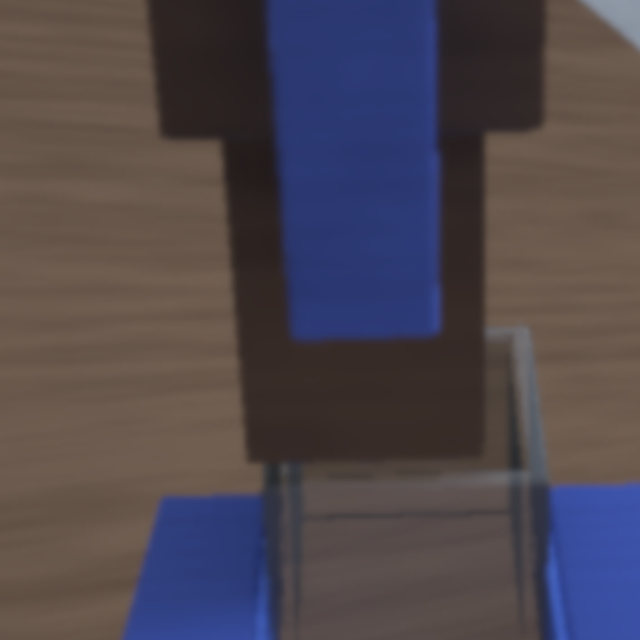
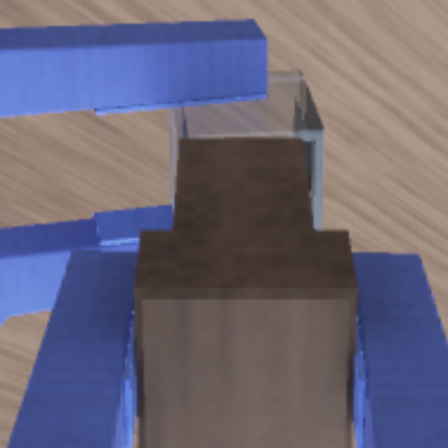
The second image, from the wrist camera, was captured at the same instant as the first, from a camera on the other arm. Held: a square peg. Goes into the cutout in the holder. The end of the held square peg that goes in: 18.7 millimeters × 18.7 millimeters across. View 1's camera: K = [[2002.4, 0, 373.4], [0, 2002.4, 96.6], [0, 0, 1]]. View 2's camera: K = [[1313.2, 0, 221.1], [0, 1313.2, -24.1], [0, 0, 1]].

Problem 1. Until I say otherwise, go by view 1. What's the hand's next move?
Tilt the square peg's rear end 6° further from the camera, pivoting on its tip. Shift the square peg 3 mm to the right and 2 mm further from the camera. Then push it straight in.
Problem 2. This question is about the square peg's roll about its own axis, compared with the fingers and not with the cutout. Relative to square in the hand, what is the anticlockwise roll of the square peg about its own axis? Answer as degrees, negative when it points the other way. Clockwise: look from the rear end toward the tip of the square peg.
0
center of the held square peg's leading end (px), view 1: (365, 390)
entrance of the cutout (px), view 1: (403, 401)
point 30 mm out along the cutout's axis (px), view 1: (394, 79)
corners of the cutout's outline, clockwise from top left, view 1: (294, 342), (508, 336), (523, 466), (286, 472)
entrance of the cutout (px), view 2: (251, 199)
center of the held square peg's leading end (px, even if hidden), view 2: (240, 190)
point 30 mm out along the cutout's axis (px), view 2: (278, 308)
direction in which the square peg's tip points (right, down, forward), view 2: [0.00, -0.33, 0.94]
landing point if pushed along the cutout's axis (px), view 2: (238, 182)
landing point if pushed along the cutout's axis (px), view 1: (366, 415)
